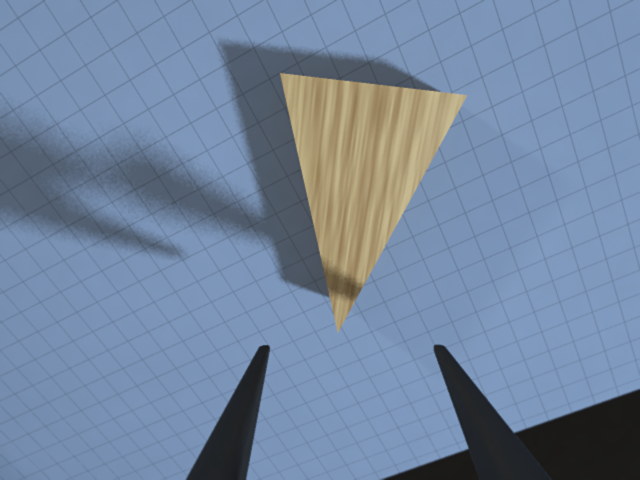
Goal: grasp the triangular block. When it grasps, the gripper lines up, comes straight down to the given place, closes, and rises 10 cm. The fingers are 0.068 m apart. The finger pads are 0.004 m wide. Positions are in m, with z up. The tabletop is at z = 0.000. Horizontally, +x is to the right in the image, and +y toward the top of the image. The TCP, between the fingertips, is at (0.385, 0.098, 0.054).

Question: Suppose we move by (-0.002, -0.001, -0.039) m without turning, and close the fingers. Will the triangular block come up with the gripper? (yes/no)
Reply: yes

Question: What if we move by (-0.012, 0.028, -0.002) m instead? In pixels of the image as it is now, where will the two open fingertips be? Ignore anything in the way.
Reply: (236, 285) and (407, 284)

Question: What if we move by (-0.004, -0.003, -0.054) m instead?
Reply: (275, 292) and (400, 292)

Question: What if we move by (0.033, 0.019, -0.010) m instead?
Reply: (347, 295) and (509, 294)

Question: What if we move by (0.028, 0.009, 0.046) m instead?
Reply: (340, 414) and (565, 414)
